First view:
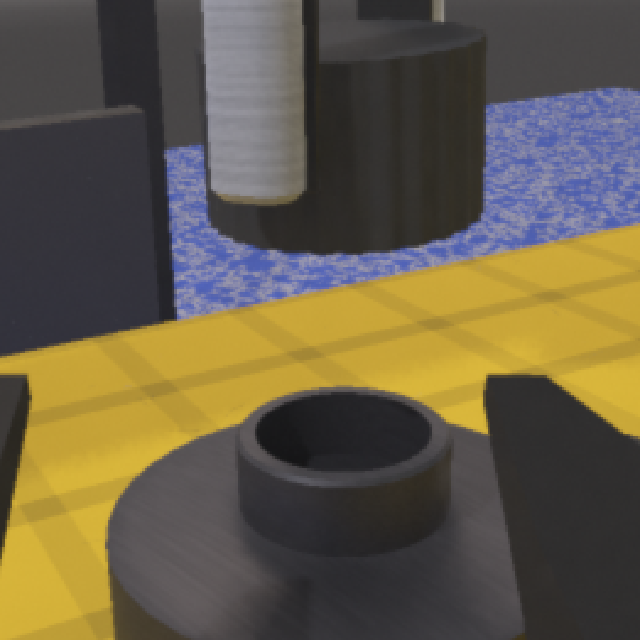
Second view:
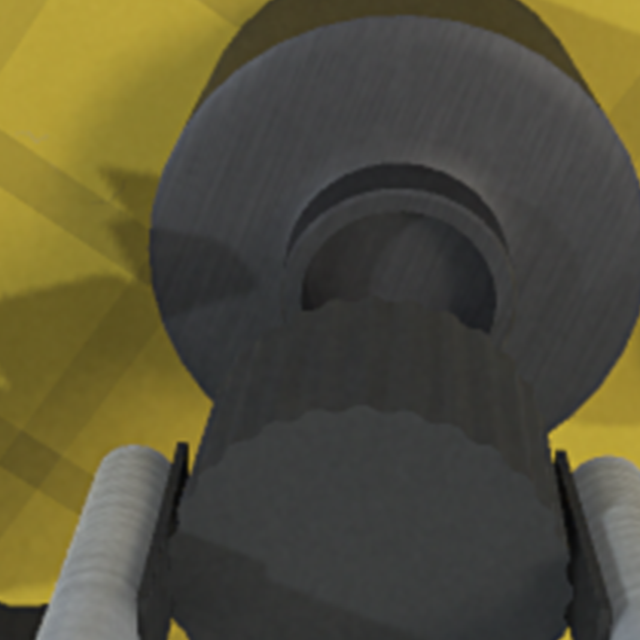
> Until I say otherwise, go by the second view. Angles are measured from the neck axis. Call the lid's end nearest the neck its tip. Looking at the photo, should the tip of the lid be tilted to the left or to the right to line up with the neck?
To the left.
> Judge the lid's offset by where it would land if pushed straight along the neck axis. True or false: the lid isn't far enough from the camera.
False
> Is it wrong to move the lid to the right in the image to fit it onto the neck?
No
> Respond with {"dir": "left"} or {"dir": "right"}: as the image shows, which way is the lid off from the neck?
{"dir": "left"}
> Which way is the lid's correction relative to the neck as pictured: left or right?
Right
